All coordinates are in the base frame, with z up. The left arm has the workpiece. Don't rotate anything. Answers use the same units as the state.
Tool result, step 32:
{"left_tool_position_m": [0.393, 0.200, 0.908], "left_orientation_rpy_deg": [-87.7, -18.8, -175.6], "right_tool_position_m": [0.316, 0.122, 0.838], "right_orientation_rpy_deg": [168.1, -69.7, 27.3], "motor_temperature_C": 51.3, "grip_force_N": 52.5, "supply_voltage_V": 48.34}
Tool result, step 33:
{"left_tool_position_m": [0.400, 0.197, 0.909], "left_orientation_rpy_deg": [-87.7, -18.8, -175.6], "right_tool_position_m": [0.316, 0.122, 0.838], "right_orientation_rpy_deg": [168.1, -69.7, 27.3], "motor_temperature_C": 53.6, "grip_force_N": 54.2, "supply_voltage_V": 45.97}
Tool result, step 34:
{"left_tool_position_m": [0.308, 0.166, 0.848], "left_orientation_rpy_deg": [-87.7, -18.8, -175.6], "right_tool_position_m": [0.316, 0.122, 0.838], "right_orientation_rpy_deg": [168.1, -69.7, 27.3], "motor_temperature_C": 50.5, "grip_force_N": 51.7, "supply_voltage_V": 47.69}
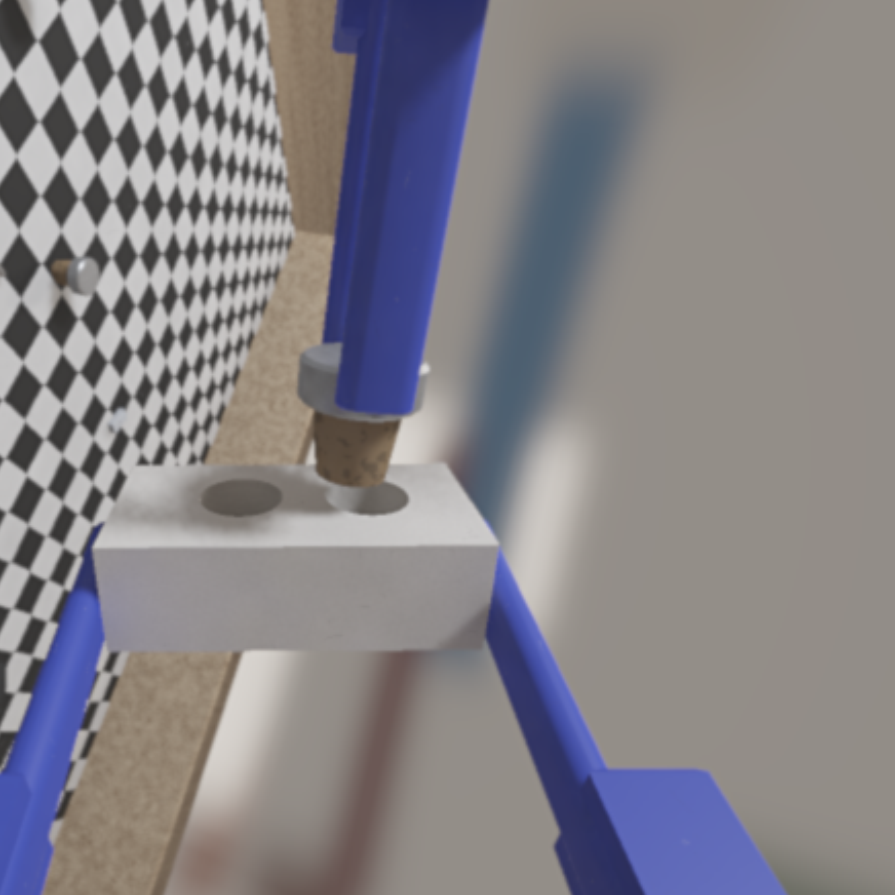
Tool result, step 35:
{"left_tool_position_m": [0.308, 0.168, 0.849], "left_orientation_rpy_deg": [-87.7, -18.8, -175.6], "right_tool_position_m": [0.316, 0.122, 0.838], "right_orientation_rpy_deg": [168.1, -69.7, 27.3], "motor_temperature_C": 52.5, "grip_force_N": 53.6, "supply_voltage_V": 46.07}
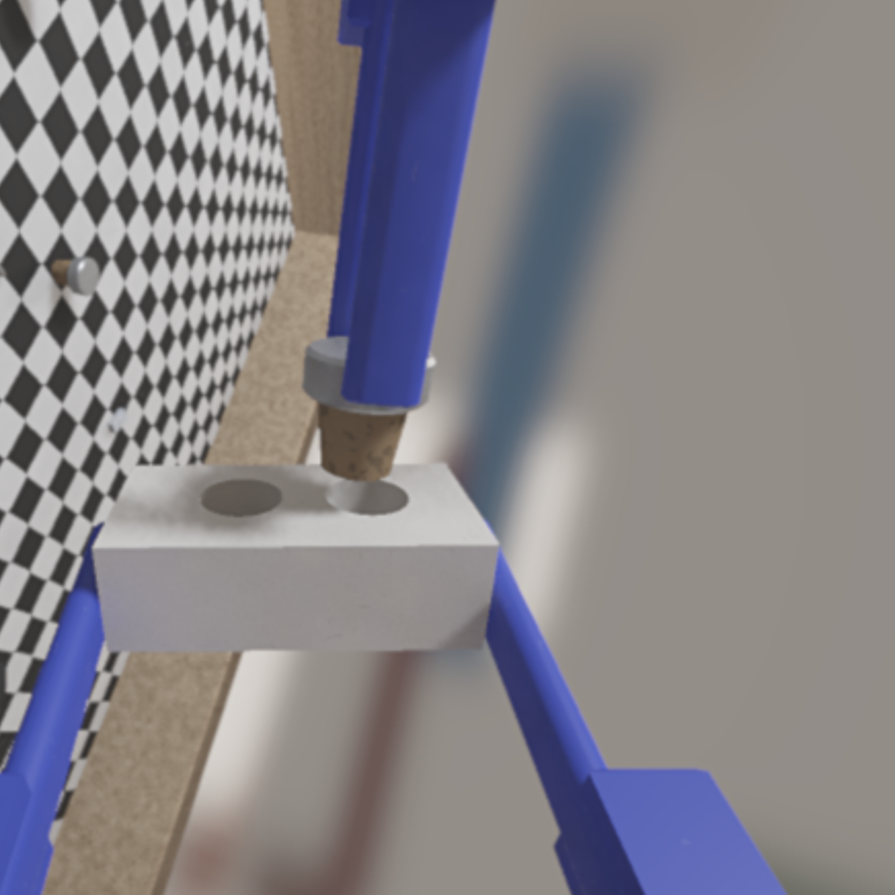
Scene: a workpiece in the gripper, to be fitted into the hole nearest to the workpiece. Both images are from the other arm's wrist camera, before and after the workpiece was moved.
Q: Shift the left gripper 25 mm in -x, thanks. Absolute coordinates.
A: [0.283, 0.168, 0.849]
